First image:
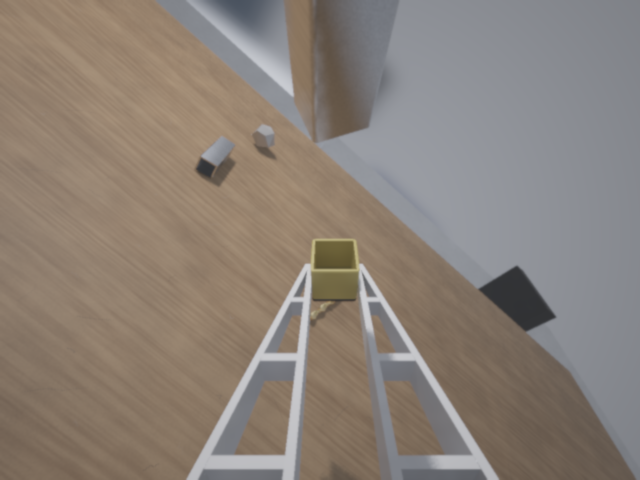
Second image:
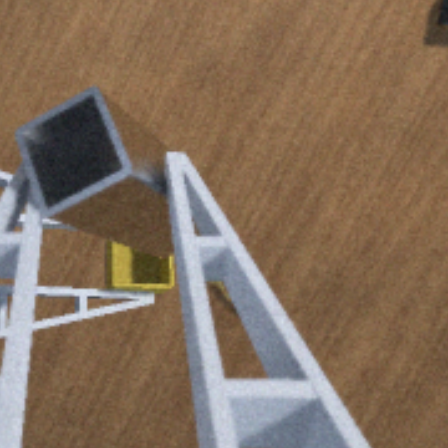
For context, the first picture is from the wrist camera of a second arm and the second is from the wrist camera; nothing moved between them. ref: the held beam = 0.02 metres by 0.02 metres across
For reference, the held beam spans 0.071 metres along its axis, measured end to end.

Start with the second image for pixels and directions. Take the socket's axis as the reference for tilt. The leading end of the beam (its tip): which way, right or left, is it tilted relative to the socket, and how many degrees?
Right, 28°
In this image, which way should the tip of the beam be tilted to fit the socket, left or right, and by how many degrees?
Left, 28 degrees
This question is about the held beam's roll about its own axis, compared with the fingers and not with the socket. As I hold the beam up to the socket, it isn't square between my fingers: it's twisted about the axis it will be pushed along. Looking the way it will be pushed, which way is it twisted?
Counterclockwise
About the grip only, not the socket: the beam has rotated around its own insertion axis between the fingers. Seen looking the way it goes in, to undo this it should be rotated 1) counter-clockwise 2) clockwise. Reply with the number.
2
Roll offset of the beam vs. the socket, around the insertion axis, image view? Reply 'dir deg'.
ccw 22
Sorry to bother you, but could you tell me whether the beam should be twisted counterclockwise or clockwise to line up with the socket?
Clockwise
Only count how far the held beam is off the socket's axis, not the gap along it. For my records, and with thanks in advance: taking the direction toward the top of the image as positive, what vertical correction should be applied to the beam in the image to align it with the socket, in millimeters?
-2.3 mm
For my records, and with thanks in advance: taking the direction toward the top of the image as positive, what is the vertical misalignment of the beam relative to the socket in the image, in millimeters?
+2.3 mm
